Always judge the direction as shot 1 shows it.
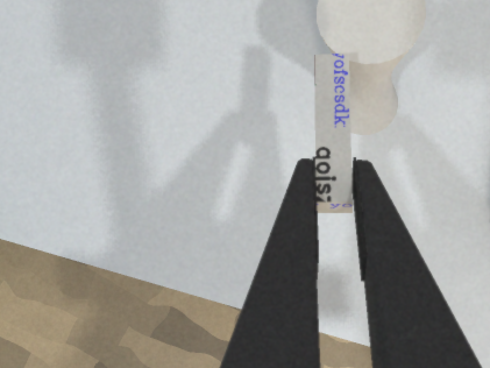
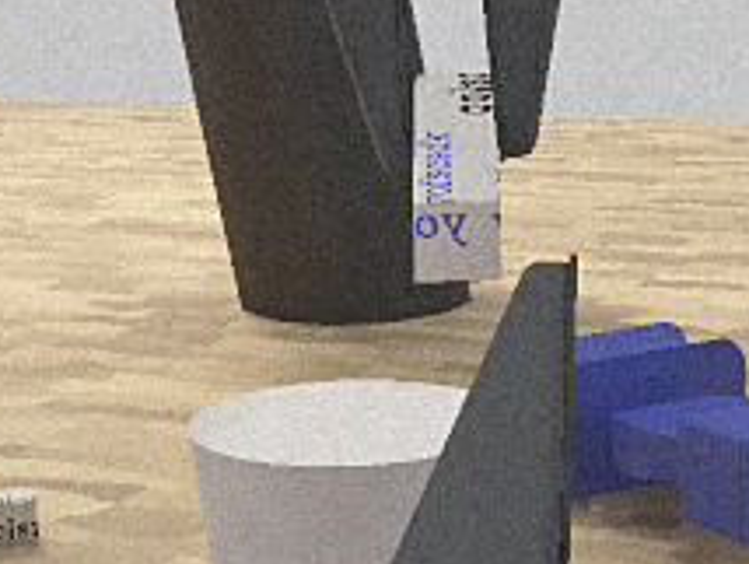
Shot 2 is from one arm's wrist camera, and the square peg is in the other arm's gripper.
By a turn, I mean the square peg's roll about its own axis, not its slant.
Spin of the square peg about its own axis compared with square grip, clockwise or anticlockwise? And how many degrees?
5° anticlockwise
